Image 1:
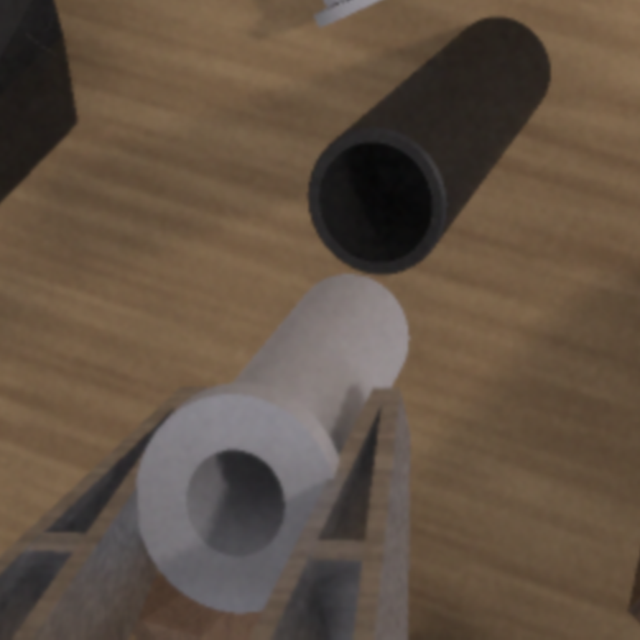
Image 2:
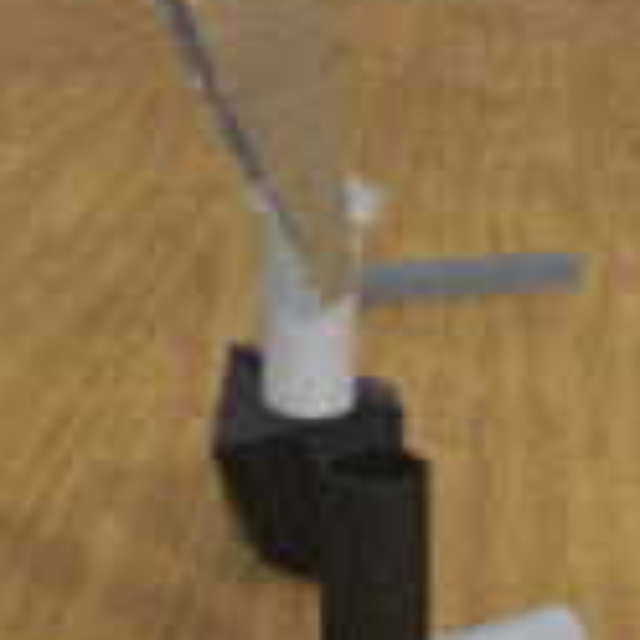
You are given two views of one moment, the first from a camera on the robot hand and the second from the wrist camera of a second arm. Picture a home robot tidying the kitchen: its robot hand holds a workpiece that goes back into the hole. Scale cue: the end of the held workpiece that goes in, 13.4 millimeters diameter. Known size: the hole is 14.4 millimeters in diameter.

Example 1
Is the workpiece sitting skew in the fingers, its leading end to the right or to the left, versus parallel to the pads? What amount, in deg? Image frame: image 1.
4° left
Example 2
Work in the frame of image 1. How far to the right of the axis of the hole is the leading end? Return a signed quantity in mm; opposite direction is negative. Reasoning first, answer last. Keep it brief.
Leading end at (350, 335), hole at (375, 202)
Gap along the axis ≈ 11.5 mm
Pushed straight in, it lands at (385, 289)
Its miss has a component of 10.7 px to the right
Scale that way ≈ 7.94 px/mm
Offset = 10.7 / 7.94 = 1.3 mm
Answer: +1.3
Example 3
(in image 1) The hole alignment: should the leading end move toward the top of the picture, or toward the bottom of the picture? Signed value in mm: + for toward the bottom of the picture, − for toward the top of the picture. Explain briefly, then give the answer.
Leading end at (350, 335), hole at (375, 202)
Gap along the axis ≈ 11.5 mm
Pushed straight in, it lands at (385, 289)
Its miss has a component of 86.0 px toward the bottom of the picture
Scale that way ≈ 8.38 px/mm
Offset = 86.0 / 8.38 = 10.3 mm
Answer: -10.3
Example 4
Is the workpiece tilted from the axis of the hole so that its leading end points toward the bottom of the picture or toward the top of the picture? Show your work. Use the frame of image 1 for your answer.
Leading end at (350, 335)
30 mm back along its center line: (242, 492)
If it were straight, that would be at (220, 504)
The difference has a component of 13.6 px toward the top of the picture
At about 11.66 px/mm, that's 13.6 / 11.66 = 1.2 mm
Its rear end leans asin(1.2 / 30) = 2° that way, so its leading end points toward the bottom of the picture
Answer: down
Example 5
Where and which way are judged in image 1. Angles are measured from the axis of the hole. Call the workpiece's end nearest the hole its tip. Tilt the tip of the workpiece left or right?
Right
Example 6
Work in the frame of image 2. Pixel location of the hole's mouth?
(374, 464)
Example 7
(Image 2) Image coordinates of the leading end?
(307, 399)
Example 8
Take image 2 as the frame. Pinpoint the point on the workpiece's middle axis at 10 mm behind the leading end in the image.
(309, 335)
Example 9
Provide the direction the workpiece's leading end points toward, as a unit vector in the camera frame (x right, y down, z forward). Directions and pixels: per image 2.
[-0.10, 0.86, 0.51]
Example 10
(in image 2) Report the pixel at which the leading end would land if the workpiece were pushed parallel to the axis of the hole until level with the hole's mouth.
(309, 471)
